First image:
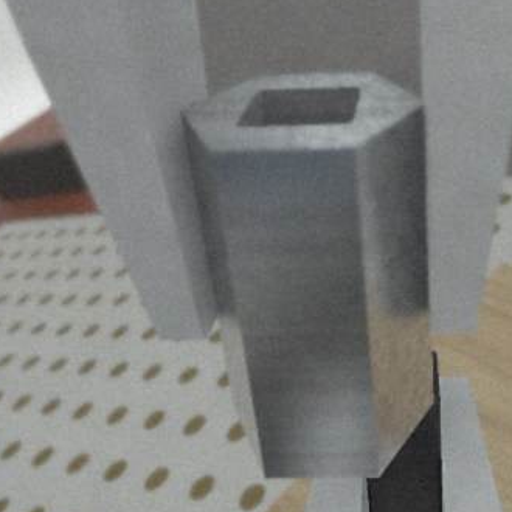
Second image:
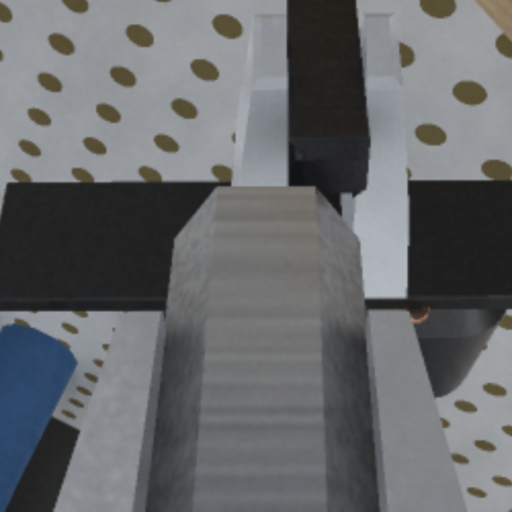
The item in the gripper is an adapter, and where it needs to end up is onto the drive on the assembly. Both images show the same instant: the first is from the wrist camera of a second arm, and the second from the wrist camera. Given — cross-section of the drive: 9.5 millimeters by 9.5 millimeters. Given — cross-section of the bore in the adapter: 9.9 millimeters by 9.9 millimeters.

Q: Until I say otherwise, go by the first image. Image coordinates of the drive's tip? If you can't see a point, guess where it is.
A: (400, 365)
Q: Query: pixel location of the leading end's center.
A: (333, 406)
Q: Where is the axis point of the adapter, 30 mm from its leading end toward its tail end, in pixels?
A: (307, 158)
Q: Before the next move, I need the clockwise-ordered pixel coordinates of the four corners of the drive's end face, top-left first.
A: (369, 345), (430, 343), (432, 387), (366, 389)
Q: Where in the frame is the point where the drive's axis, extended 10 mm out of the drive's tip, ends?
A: (396, 298)
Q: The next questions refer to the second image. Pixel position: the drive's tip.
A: (328, 177)
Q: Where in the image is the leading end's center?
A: (267, 237)
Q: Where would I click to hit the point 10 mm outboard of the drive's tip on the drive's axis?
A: (332, 249)
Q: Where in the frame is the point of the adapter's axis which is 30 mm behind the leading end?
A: (262, 500)
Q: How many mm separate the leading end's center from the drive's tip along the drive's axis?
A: 2.0 mm
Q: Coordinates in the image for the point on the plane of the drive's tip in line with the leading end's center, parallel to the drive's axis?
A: (267, 223)
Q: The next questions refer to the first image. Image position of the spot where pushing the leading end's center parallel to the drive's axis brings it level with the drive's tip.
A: (334, 419)
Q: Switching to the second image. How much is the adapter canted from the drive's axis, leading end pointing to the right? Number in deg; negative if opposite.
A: 0
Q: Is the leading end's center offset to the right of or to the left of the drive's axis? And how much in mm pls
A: left, 7.4 mm
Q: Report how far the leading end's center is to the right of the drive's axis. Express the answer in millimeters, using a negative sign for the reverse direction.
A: -7.4
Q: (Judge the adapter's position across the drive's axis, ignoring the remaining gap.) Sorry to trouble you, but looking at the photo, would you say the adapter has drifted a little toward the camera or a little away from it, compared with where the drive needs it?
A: away
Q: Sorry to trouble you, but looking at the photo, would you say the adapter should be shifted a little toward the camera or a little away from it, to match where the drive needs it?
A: toward
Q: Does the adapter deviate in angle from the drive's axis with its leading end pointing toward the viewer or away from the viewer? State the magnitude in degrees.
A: 0°
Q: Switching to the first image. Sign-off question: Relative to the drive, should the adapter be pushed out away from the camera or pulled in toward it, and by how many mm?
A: Out away from the camera, 7.6 mm
